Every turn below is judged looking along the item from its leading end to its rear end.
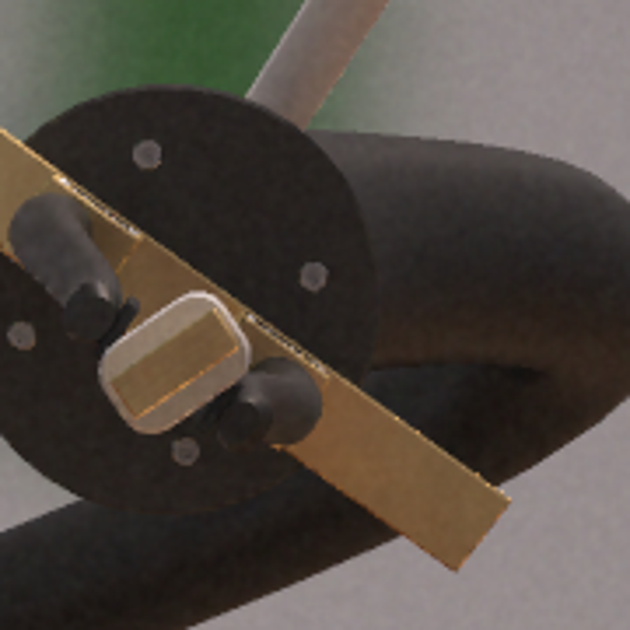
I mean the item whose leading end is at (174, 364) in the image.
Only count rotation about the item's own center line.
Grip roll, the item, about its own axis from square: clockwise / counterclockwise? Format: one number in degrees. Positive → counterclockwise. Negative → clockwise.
-20

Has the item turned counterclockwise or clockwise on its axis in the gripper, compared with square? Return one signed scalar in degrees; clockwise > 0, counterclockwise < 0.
20
